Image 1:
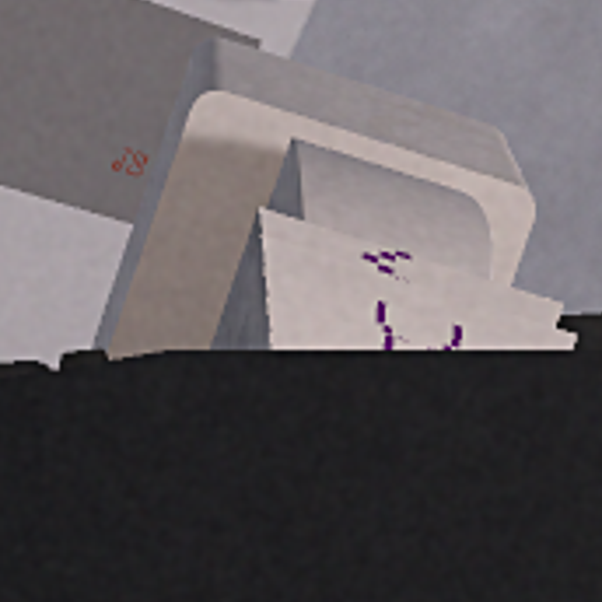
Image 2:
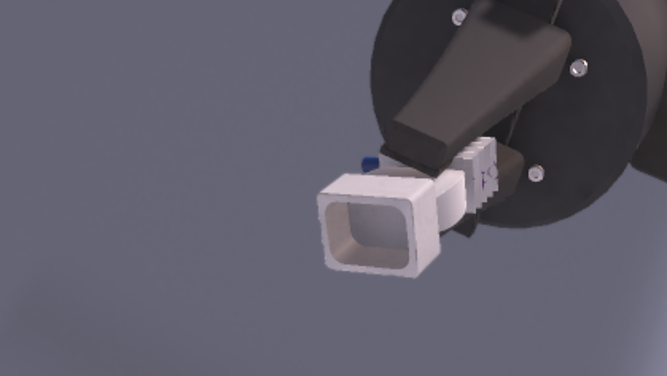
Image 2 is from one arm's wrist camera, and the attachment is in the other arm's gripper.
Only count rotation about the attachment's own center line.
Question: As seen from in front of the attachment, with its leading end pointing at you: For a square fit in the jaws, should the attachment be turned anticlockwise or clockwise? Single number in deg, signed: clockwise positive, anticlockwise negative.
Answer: 23
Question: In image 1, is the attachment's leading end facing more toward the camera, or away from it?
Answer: Away
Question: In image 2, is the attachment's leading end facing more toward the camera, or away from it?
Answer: Toward
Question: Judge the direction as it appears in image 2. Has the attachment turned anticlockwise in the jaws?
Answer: Yes
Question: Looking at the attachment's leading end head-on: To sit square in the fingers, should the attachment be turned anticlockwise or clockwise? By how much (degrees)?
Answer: Clockwise, 23 deg
